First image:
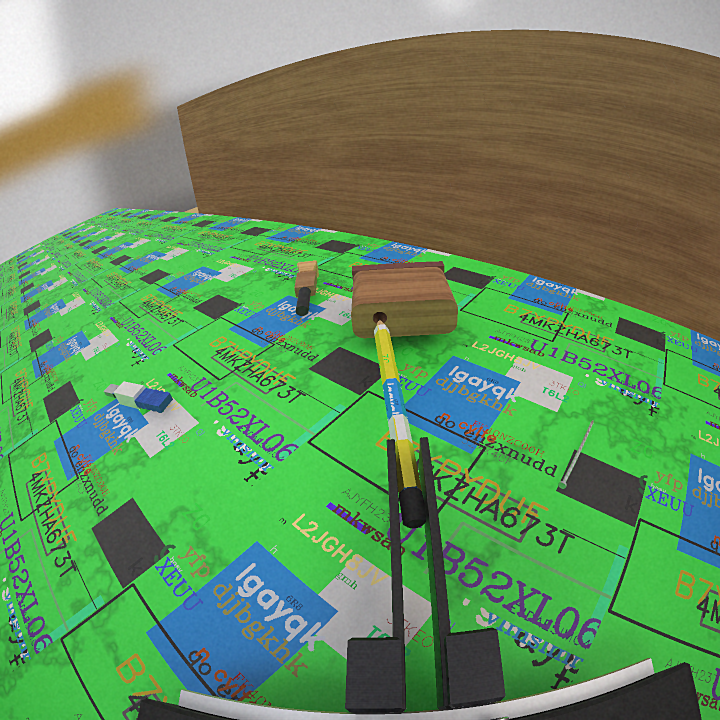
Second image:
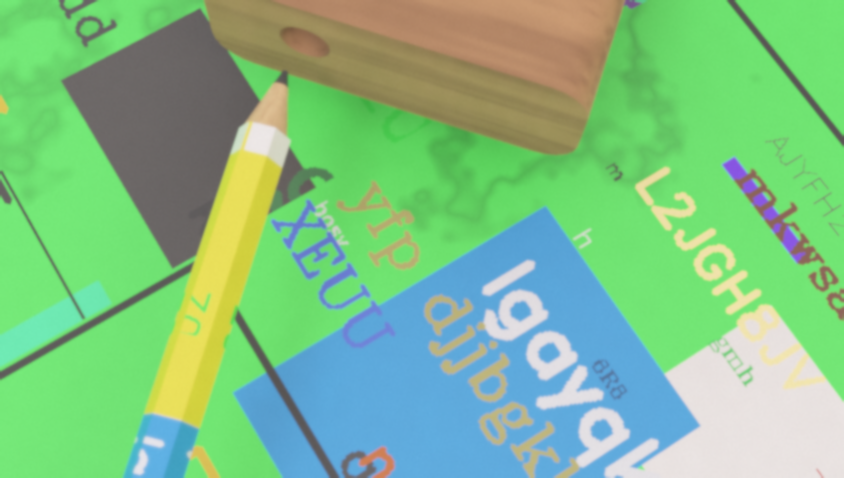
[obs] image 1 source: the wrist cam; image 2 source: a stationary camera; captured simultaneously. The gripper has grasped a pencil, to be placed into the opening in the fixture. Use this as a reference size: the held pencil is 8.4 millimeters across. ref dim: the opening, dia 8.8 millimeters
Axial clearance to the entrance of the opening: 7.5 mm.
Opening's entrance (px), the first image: (379, 318)
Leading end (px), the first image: (379, 319)
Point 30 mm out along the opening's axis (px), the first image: (381, 346)
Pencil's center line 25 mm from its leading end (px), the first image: (383, 344)
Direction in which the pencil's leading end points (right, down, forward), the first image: [-0.04, -0.60, 0.80]
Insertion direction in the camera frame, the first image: [0.03, -0.60, 0.80]
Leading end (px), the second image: (285, 71)
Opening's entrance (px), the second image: (304, 42)
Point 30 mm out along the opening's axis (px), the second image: (238, 204)
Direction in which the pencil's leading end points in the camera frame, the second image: [0.25, -0.92, 0.32]
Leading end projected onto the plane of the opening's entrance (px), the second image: (301, 31)
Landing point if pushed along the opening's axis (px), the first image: (378, 313)
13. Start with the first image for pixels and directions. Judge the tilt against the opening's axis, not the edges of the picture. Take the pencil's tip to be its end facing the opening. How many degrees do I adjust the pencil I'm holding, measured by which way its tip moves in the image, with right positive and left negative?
4°
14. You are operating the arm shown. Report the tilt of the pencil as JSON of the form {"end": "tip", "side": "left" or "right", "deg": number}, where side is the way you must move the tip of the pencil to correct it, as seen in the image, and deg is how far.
{"end": "tip", "side": "right", "deg": 4}
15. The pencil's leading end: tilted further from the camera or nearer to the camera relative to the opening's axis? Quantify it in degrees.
0 degrees
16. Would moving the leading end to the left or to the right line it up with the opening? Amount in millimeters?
0.4 mm right
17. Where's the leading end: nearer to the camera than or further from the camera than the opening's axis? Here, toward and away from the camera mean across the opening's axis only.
Nearer
